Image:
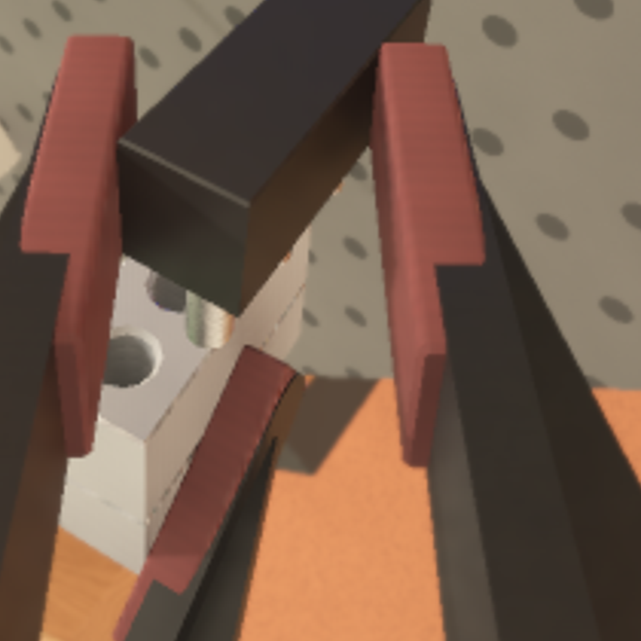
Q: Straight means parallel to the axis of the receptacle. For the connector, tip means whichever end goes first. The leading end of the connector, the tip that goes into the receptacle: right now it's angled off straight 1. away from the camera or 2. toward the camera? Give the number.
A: 1
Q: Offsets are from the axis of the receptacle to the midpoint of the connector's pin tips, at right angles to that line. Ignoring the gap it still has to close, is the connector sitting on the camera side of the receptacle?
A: Yes
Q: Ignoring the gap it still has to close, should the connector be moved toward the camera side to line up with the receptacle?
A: No
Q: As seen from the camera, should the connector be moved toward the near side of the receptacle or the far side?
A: far
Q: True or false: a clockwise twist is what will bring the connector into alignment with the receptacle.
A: False
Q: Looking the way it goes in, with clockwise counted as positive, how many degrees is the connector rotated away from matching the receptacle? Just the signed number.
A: +2
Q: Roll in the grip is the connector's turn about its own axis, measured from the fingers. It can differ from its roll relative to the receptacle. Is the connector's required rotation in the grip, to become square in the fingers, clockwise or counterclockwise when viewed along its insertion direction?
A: Counterclockwise
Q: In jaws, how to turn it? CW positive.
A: -30°
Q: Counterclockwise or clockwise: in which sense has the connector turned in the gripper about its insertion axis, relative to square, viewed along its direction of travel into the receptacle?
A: Clockwise
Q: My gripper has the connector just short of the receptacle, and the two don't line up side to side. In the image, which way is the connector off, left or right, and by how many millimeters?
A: Right, 9.9 mm
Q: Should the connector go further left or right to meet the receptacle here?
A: left
